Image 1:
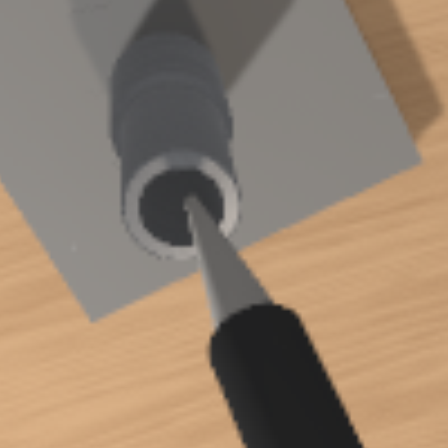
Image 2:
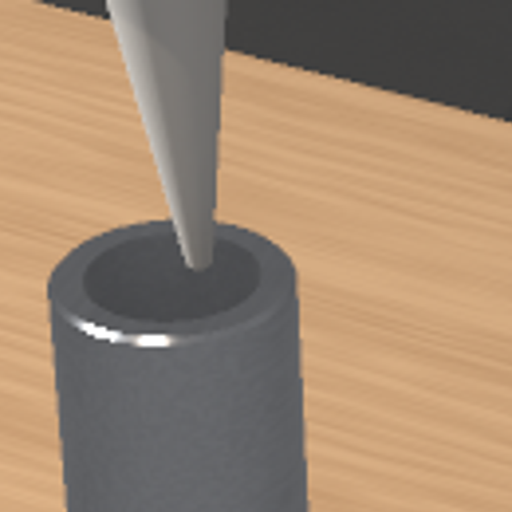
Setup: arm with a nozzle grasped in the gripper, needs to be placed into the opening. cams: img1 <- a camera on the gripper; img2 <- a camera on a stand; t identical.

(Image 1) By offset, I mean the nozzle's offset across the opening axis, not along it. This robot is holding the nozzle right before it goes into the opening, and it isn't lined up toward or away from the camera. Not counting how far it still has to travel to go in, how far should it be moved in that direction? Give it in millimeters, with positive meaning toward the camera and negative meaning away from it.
-1.3 mm

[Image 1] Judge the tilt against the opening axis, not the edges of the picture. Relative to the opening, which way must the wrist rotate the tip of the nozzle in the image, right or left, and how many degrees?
Right, 10.1 degrees

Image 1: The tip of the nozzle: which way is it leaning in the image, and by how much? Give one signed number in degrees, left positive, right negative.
10.1°

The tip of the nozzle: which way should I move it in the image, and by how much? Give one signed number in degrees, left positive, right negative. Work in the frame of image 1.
-10.1°

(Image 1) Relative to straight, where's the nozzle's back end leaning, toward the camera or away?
It's leaning away from the camera.

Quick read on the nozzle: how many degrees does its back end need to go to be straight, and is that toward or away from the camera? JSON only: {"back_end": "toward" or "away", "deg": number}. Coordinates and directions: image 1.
{"back_end": "toward", "deg": 13.7}

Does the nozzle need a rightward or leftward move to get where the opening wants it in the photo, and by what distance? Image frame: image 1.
Leftward, 1.4 mm

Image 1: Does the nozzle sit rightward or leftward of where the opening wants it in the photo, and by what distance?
Rightward, 1.4 mm
